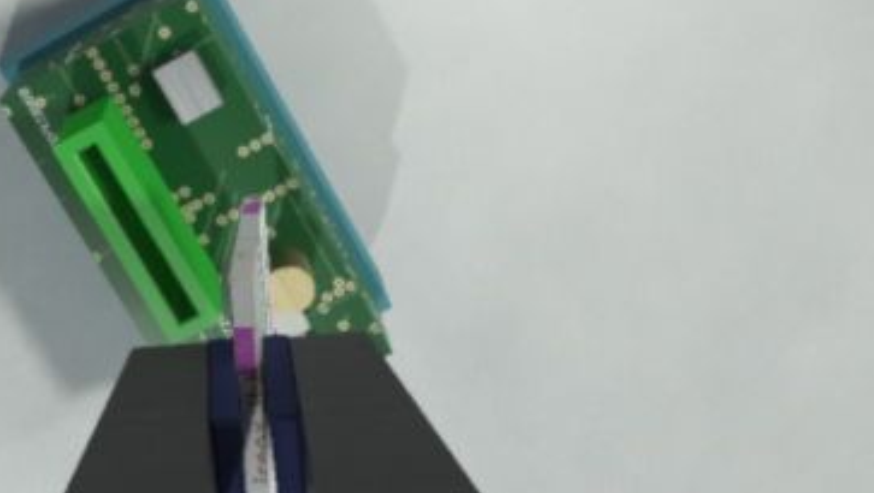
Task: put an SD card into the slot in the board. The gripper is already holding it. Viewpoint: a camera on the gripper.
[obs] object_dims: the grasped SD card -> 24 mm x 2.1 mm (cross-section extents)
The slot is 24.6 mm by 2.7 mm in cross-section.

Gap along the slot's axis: 7 mm
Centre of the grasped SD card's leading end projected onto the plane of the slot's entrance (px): (259, 276)
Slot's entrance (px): (137, 235)
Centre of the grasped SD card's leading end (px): (262, 298)

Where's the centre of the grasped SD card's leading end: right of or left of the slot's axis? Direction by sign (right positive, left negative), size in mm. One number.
+15

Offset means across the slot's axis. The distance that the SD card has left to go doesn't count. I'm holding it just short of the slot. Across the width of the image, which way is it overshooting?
To the right.

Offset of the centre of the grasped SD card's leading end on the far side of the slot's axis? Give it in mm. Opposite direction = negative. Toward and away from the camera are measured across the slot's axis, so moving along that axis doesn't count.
+5

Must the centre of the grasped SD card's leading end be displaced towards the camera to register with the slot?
Yes
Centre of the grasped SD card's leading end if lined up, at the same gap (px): (134, 255)
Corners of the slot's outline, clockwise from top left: (75, 154), (95, 143), (198, 314), (178, 324)

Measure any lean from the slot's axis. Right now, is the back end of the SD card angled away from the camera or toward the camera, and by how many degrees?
Toward the camera, 4 degrees

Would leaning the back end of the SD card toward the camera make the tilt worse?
Yes
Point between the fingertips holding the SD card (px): (251, 377)
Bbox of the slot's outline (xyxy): [75, 143, 198, 324]

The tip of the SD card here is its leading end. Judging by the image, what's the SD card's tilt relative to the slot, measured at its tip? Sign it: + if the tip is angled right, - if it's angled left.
4°

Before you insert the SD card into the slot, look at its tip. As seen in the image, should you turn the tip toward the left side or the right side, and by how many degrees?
The left side, 4 degrees

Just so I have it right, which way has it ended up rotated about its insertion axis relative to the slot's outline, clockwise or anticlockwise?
Clockwise
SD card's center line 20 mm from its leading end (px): (255, 362)
